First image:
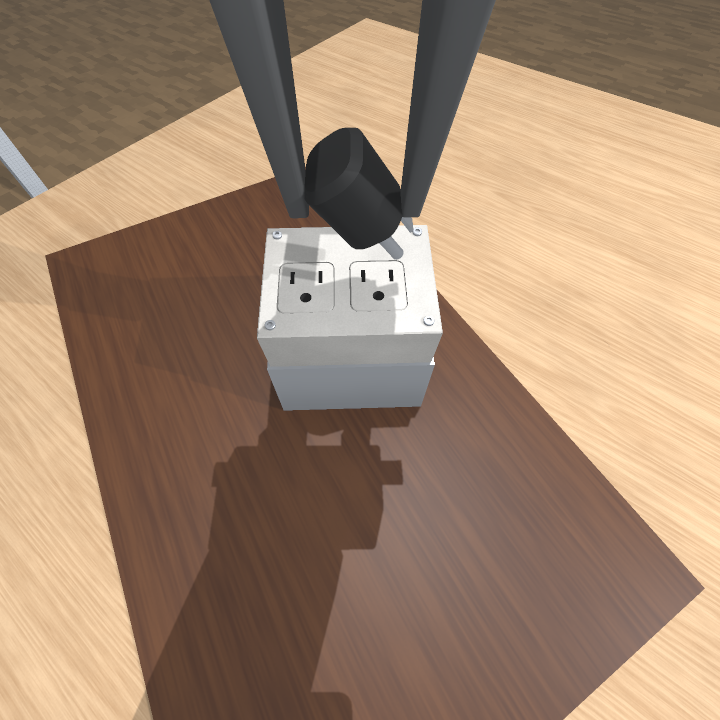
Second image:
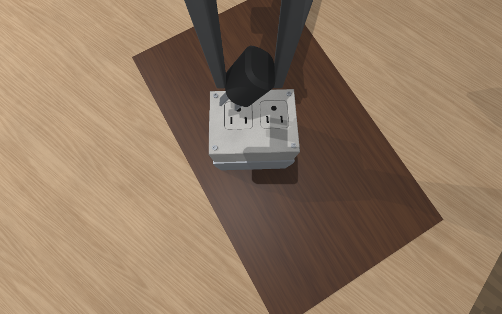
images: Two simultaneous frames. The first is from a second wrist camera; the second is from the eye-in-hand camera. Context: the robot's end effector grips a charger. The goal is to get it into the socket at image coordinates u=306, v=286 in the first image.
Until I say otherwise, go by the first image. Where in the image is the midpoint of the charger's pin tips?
(397, 243)
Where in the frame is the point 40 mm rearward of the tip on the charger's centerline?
(336, 170)
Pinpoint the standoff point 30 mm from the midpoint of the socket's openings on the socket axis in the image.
(297, 239)
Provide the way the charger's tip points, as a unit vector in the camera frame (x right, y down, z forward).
[0.56, 0.36, 0.75]
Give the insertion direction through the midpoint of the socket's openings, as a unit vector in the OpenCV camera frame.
[0.00, 0.44, 0.90]
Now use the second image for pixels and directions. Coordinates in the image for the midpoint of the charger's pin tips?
(227, 98)
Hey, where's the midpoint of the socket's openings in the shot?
(274, 114)
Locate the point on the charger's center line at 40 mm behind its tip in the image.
(258, 69)
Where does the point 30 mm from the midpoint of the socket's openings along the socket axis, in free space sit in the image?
(278, 95)
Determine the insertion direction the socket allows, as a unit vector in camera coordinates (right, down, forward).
[0.00, 0.25, 0.97]
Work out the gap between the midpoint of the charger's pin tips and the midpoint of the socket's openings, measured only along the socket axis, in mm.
27.1 mm
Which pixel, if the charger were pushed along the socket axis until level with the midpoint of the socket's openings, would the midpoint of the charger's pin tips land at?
(231, 115)
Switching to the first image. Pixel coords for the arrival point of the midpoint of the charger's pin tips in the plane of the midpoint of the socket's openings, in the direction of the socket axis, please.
(392, 284)
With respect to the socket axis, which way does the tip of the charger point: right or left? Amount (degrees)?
Right, 34°
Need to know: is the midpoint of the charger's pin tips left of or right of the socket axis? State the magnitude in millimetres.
Right, 38.7 mm
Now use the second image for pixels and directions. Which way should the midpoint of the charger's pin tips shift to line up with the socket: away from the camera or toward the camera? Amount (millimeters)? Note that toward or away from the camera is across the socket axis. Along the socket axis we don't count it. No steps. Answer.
Away, 1.9 mm
